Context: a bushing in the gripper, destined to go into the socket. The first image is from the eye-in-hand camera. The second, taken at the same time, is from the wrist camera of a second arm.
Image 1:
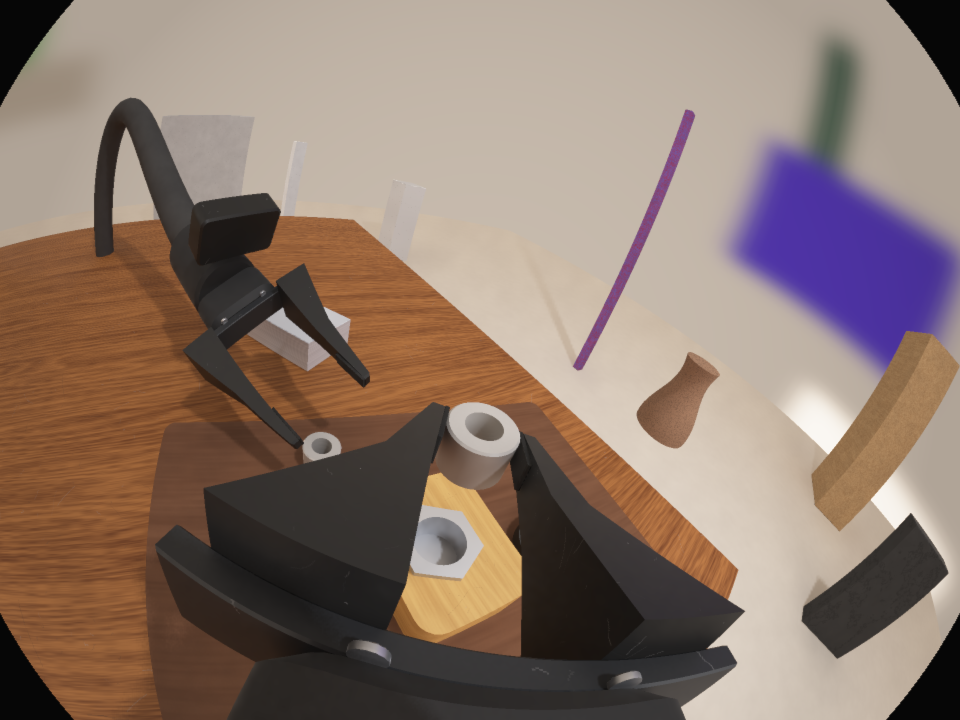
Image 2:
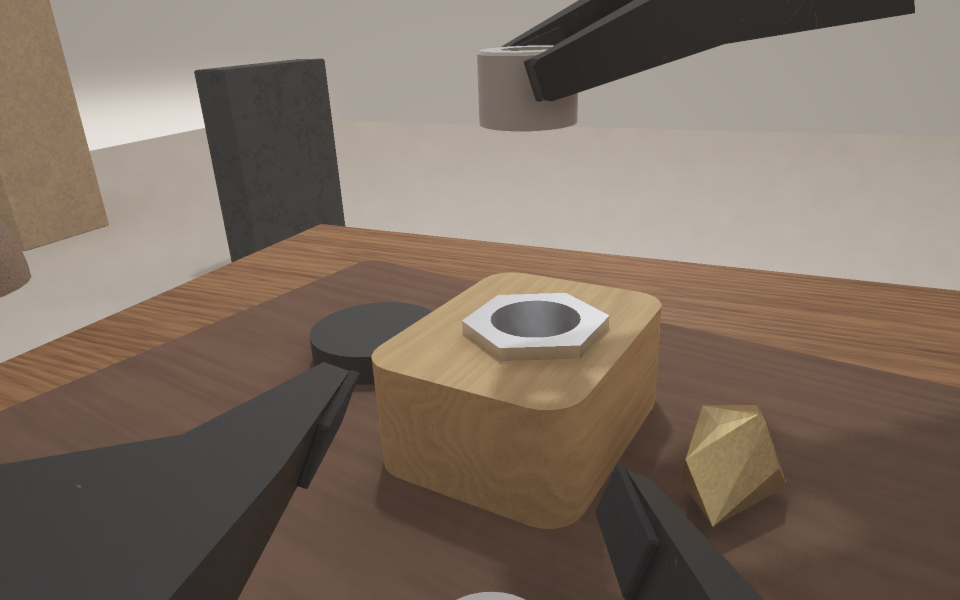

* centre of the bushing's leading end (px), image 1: (469, 461)
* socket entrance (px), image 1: (440, 540)
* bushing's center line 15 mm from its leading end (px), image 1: (480, 435)
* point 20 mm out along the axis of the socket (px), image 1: (449, 522)
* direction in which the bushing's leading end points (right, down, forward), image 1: [-0.29, 0.82, 0.49]
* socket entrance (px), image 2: (535, 318)
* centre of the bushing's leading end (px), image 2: (528, 122)
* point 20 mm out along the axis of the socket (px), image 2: (534, 259)
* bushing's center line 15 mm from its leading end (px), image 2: (527, 66)
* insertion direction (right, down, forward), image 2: [0.04, 0.92, 0.39]
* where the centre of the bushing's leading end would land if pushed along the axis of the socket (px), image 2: (531, 323)
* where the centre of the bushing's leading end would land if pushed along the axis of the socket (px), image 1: (435, 534)
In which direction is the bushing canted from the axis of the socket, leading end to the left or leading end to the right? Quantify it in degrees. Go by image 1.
right, 1°
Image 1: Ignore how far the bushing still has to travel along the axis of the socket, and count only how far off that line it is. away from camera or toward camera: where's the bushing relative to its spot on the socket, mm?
away from camera, 2 mm
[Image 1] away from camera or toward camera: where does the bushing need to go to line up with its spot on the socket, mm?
toward camera, 2 mm
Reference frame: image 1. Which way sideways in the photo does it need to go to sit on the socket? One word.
right
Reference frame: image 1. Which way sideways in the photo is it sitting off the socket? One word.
left
